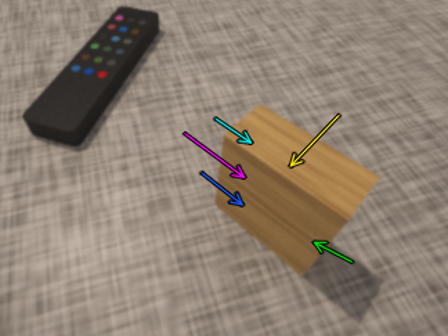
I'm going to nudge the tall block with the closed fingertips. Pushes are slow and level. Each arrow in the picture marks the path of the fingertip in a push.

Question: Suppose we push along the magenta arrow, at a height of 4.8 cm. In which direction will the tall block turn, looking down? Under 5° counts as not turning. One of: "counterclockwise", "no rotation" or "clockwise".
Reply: counterclockwise
